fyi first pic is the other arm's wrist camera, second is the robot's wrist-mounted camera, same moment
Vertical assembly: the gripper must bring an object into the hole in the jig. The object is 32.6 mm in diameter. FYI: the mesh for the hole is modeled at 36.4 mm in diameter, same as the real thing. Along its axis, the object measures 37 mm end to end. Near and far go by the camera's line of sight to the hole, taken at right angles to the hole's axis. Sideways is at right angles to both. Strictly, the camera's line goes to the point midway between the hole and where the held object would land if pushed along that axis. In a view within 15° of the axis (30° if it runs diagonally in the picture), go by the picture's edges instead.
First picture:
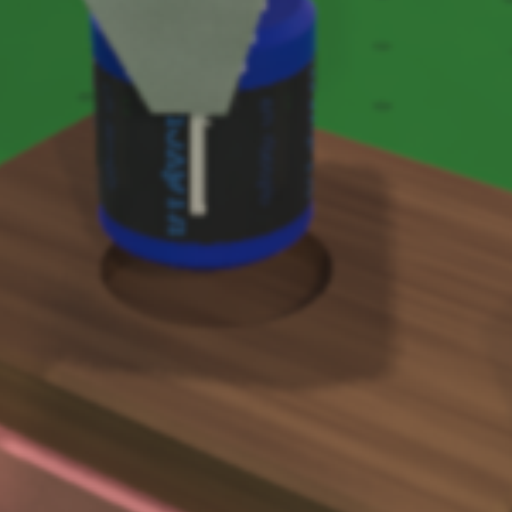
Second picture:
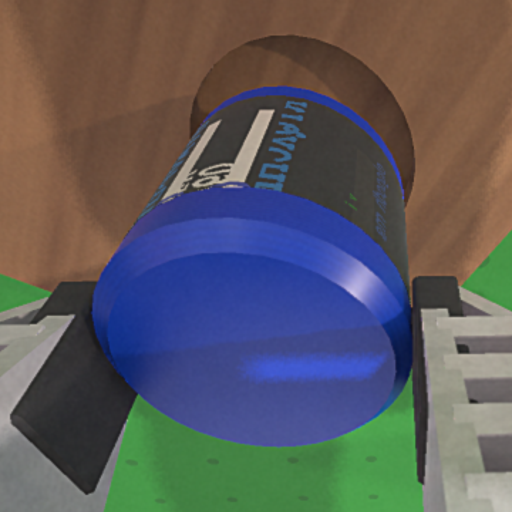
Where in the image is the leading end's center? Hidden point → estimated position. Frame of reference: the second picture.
[300, 197]
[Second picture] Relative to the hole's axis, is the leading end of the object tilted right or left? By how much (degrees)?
0°
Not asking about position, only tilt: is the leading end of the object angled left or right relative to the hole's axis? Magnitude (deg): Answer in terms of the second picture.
0°
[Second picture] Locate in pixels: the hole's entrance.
[306, 166]
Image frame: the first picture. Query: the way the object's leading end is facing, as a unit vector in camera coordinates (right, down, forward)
[0.03, 0.84, 0.55]
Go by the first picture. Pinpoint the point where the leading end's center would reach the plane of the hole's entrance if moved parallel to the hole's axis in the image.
[205, 264]
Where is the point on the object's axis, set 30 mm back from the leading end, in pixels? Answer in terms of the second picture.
[270, 323]
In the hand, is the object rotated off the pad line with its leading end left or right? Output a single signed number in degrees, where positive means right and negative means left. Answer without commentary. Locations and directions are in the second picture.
0
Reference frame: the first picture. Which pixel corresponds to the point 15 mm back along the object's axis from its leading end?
[204, 135]
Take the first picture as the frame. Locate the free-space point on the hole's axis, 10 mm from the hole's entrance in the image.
[216, 209]
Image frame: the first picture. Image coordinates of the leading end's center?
[205, 222]
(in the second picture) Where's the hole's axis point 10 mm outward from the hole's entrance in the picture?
[298, 195]
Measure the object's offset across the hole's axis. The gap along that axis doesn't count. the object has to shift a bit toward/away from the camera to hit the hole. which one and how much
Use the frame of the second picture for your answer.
toward, 1.7 mm
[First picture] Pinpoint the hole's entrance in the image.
[216, 265]
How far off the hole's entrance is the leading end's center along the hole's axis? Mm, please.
7.4 mm
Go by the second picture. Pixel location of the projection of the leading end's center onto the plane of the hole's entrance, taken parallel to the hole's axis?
[305, 176]
